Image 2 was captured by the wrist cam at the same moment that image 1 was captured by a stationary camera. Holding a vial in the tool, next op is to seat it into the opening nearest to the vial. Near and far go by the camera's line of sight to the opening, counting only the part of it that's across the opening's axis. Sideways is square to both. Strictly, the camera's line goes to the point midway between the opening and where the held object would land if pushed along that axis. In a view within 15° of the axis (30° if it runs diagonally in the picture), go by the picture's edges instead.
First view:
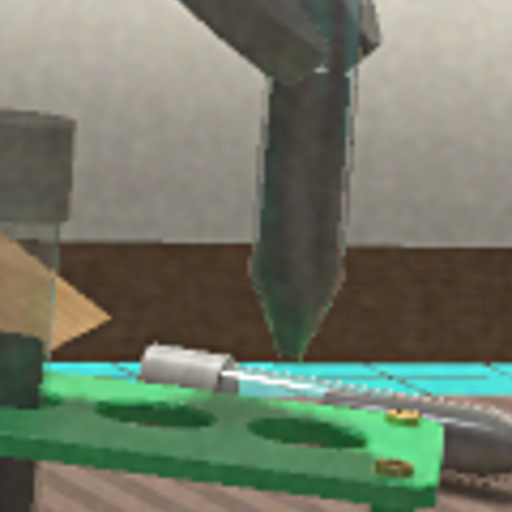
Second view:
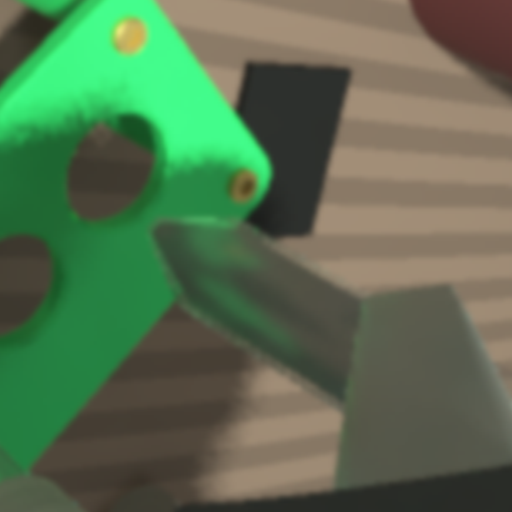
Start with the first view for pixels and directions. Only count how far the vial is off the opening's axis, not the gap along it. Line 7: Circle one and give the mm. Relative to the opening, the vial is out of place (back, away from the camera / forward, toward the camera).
Forward, toward the camera, 1.1 mm
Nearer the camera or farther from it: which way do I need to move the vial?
Farther from it.
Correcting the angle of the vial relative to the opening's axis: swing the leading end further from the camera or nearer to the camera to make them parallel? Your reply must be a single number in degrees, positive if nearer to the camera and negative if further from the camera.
0
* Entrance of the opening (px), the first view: x=309, y=433
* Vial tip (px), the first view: x=289, y=357
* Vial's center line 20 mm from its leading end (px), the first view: x=301, y=206
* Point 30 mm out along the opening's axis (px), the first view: x=326, y=207
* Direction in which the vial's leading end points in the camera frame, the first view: [-0.07, 1.00, 0.04]
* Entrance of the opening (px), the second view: x=120, y=173
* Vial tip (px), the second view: x=157, y=229
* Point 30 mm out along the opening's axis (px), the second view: x=282, y=272
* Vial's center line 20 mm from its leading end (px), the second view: x=269, y=300
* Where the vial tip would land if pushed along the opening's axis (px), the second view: x=109, y=197
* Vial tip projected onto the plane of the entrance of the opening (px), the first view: x=284, y=432
